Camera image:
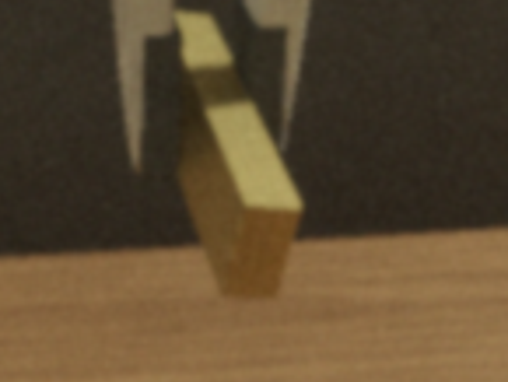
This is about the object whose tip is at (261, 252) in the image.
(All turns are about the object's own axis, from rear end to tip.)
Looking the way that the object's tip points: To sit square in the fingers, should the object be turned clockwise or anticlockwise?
Clockwise
